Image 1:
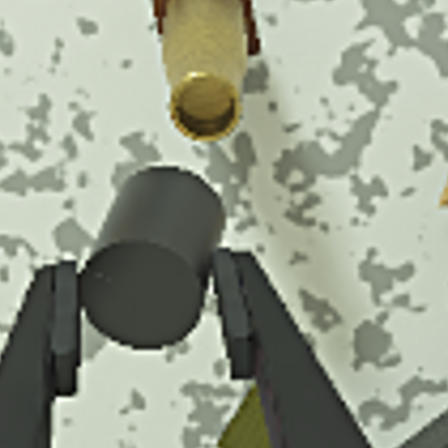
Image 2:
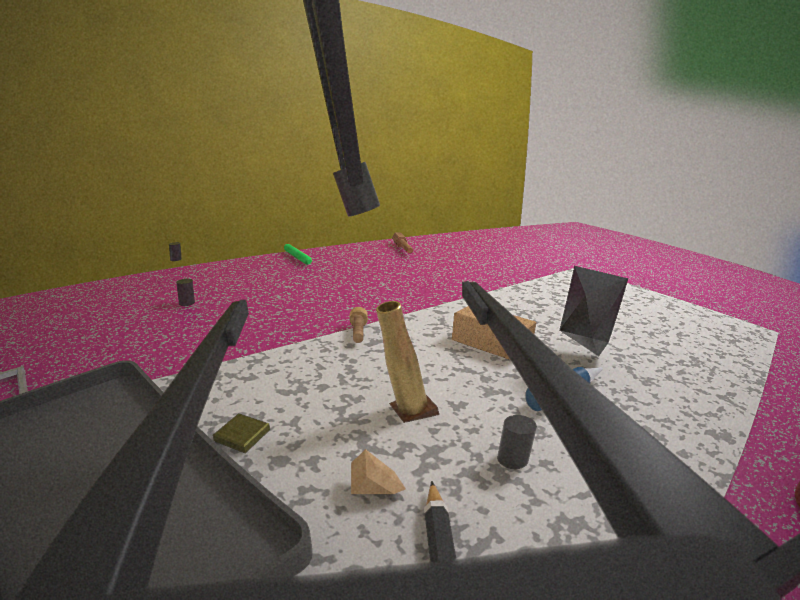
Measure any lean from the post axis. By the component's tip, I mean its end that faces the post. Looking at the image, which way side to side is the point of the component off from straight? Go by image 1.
Right
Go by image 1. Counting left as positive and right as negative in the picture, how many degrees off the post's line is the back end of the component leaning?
8°
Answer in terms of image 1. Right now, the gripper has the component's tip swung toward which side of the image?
Right
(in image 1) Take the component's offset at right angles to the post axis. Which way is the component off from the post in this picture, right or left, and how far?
Left, 4.7 mm
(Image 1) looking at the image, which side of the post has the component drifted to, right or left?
left
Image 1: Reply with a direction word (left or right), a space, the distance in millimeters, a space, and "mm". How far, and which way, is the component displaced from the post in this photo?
left 4.7 mm
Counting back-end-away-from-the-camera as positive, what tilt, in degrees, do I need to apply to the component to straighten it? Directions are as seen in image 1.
-5 degrees
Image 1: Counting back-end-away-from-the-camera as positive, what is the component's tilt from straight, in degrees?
5 degrees
